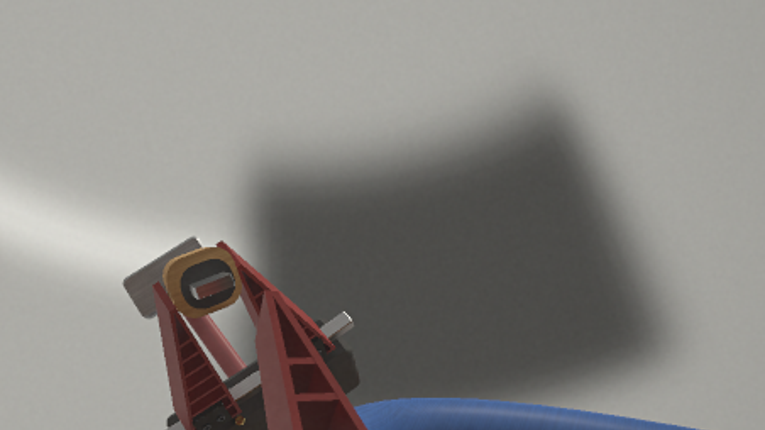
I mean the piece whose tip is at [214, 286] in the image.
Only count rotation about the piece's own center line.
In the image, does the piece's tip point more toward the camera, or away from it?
toward
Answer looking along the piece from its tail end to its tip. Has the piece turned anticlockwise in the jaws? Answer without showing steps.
yes
